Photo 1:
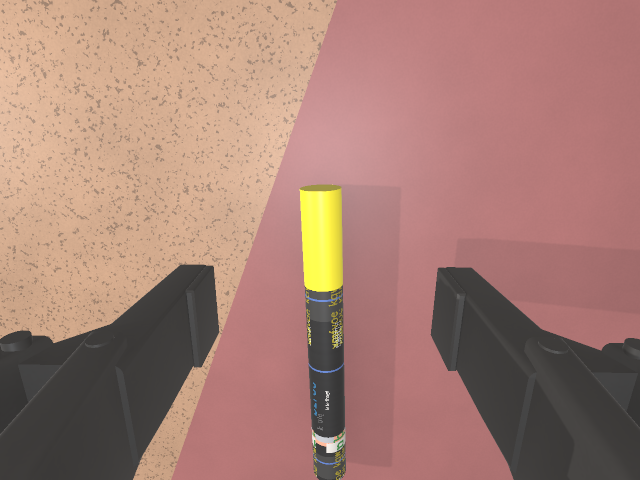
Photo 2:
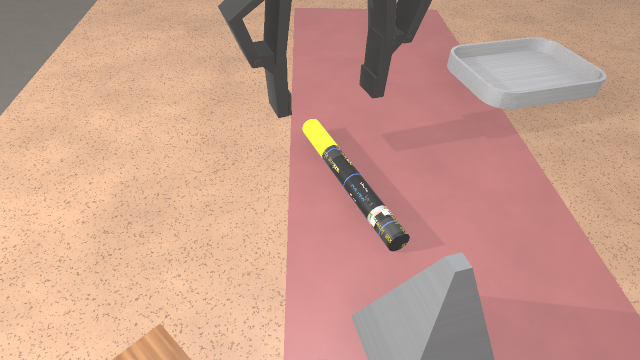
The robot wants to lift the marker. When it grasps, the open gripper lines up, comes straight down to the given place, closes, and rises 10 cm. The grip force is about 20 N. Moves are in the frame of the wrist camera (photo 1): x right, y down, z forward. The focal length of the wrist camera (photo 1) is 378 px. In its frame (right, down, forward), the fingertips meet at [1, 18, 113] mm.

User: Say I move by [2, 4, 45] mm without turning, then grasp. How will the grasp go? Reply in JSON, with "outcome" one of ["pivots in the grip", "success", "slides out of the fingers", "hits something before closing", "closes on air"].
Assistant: {"outcome": "success"}

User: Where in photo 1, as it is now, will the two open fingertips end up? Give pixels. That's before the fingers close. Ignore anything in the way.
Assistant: [251, 292] and [405, 293]

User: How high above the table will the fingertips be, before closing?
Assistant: 8 mm

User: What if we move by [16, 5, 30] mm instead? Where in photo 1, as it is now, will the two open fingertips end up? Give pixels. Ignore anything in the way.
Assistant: [279, 300] and [451, 302]

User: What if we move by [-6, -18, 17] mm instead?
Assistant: [213, 239] and [401, 241]
